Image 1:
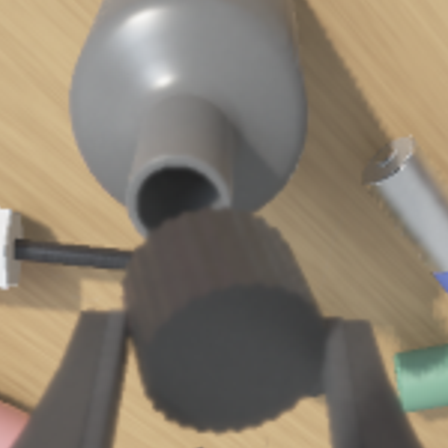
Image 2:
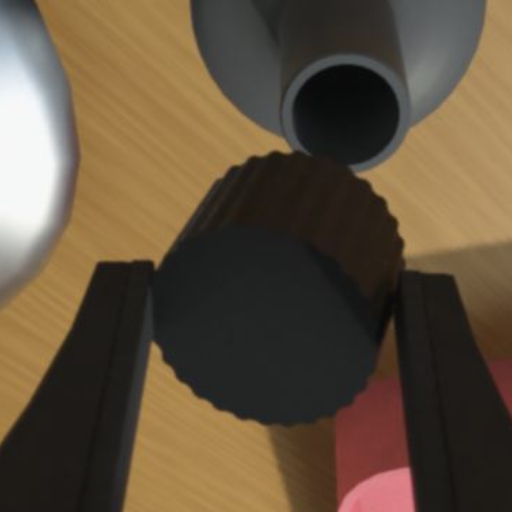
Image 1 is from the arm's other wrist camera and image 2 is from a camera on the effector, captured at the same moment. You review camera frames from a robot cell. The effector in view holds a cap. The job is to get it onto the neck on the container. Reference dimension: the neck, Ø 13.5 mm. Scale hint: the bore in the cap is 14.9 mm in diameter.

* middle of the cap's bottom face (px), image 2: (299, 251)
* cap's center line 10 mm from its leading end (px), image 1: (231, 345)
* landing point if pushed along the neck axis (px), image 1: (215, 192)
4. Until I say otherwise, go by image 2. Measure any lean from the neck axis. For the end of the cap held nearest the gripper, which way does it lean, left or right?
left
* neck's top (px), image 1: (179, 207)
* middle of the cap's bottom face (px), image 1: (209, 286)
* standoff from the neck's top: 22 mm
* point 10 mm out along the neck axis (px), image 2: (348, 165)
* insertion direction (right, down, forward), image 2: [-0.02, -0.69, 0.72]
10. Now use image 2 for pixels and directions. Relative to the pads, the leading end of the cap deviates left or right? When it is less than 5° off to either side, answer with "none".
right
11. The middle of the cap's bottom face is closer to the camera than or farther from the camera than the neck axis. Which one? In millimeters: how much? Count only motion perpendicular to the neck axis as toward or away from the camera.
farther, 2 mm
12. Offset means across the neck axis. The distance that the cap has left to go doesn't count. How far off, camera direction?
2 mm too far from the camera.
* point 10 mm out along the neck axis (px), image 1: (174, 247)
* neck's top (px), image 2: (345, 116)
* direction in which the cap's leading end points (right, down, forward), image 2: [0.22, -0.62, 0.75]
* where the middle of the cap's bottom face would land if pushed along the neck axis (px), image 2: (300, 134)
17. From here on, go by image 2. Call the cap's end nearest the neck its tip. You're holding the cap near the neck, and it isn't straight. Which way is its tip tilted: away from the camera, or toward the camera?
away
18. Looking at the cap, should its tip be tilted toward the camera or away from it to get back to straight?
toward
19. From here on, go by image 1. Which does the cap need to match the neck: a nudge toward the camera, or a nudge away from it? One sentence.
It needs a nudge away from the camera.
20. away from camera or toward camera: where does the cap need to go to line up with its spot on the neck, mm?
away from camera, 3 mm
